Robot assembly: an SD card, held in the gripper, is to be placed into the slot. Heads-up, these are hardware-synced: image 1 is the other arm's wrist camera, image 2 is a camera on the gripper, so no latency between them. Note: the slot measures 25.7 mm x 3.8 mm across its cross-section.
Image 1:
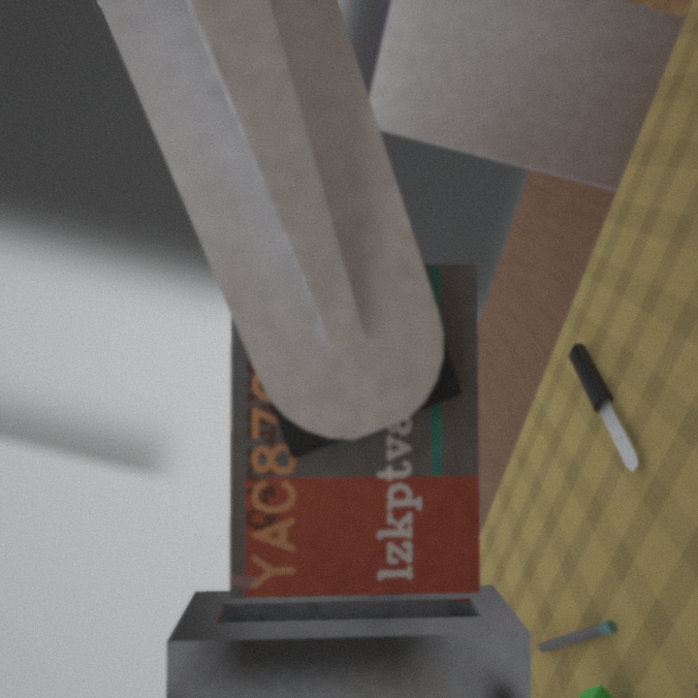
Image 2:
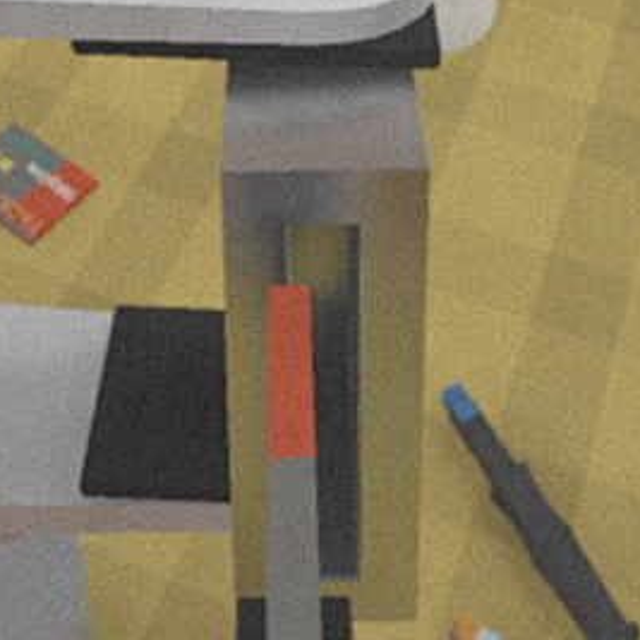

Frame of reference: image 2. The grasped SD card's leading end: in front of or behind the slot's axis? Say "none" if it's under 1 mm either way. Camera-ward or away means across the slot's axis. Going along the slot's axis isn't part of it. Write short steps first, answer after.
Image 2: leading end at [291, 458], slot at [325, 412]
Image 1: leading end at [355, 591], slot at [348, 610]
Let g be the gap along the axis, d the offset away from image 2's camera, and s the offset to the right in image 2
s ≈ -2.0 mm
In image 2 it looks 2.2 mm out along the axis: 0.71 g + 0.71 d + 0.01 s = 2.2
In image 1 it looks 0.7 mm across the axis (right is positive): 1.0 d - 0.06 s = 0.7
Solving: g = 2.5 mm, d = 0.6 mm
=> none
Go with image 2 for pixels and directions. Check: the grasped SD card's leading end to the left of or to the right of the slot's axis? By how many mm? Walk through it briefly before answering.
Leading end at [291, 458], slot at [325, 412]
Gap along the axis ≈ 2.6 mm
Pushed straight in, it lands at [291, 421]
Its miss has a component of 35.1 px to the left
Scale that way ≈ 17.43 px/mm
Offset = 35.1 / 17.43 = 2.0 mm
=> left, 2.0 mm
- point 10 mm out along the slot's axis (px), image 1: [348, 510]
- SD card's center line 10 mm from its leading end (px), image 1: [355, 488]
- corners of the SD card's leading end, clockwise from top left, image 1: [233, 590], [474, 585], [480, 593], [229, 599]
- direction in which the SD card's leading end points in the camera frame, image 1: [0.00, 1.00, -0.03]
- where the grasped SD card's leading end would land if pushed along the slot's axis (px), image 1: [355, 619]
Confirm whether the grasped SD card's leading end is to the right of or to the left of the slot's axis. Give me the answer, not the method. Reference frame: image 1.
right
